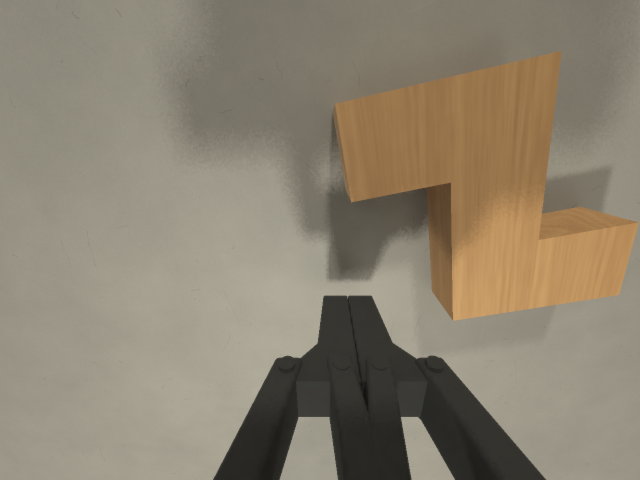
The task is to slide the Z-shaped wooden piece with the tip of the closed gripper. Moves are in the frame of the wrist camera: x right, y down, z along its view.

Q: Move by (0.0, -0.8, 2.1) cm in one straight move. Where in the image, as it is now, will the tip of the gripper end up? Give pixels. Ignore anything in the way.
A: (343, 281)

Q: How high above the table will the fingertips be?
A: -0.6 cm

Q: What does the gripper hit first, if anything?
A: The table
